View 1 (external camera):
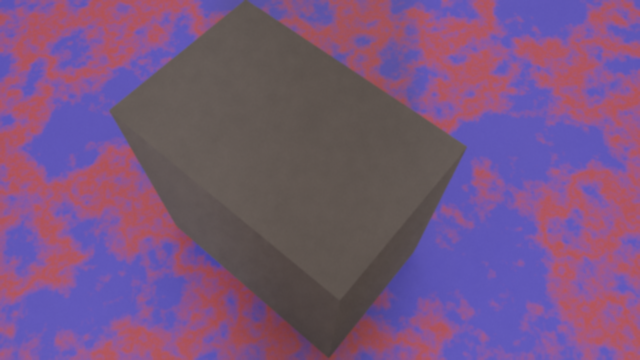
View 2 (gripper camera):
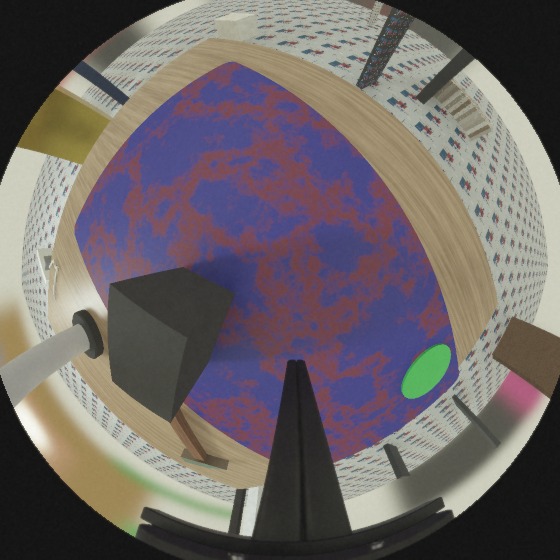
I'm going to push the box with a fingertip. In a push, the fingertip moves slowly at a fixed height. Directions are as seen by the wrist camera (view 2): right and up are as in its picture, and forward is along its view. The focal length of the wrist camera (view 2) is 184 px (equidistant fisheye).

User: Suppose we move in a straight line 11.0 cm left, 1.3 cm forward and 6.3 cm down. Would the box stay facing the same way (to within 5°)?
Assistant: No

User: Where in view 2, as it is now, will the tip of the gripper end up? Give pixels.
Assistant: [167, 406]

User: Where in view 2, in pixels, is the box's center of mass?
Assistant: [171, 337]

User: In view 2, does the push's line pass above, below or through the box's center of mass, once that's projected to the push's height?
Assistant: Below it
